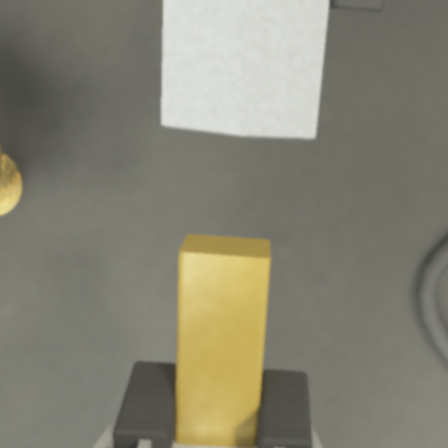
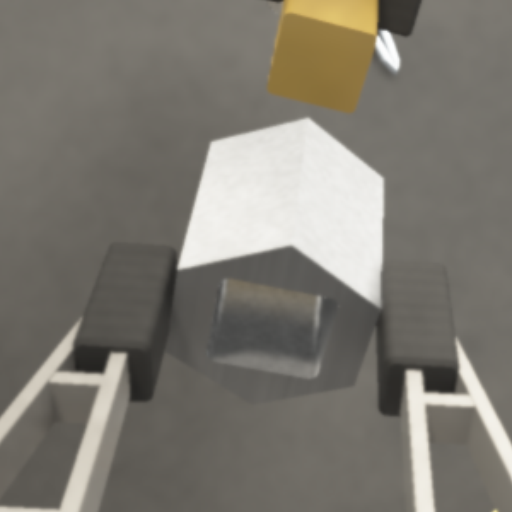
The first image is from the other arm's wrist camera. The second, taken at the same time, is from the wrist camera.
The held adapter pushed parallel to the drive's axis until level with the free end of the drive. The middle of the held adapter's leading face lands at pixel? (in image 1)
(233, 230)

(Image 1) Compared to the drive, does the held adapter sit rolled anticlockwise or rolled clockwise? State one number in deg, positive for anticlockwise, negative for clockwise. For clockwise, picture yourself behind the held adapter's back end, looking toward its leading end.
2

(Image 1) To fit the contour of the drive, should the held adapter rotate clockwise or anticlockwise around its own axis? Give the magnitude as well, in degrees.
Clockwise, 2 degrees

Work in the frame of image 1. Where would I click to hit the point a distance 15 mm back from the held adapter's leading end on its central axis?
(245, 21)

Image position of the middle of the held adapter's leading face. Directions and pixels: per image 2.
(289, 198)

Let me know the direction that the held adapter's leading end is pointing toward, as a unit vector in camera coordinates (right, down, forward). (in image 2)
[0.03, -0.65, 0.76]

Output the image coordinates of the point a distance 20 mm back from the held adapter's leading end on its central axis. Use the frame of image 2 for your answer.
(274, 301)

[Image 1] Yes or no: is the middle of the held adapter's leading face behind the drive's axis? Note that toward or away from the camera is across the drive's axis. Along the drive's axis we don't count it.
Yes

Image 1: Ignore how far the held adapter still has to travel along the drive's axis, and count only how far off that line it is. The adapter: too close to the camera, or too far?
Too far

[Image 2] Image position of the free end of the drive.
(320, 64)

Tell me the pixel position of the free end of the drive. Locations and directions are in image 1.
(226, 245)

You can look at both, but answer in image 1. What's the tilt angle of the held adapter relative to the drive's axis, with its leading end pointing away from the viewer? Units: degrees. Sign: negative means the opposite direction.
1

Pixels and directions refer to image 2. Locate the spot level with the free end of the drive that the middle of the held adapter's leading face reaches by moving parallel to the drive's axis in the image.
(298, 133)

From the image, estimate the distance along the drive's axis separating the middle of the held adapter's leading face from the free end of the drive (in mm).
15.4 mm

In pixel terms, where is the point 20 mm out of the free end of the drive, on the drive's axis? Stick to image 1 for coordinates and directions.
(234, 99)

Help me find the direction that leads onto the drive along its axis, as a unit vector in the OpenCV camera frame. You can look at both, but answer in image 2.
[0.03, -0.66, 0.75]

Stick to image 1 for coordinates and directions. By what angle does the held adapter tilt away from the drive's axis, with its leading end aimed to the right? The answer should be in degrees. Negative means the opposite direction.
0

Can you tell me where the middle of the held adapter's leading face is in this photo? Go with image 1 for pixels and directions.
(238, 129)

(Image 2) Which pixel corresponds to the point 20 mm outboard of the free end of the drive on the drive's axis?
(311, 148)
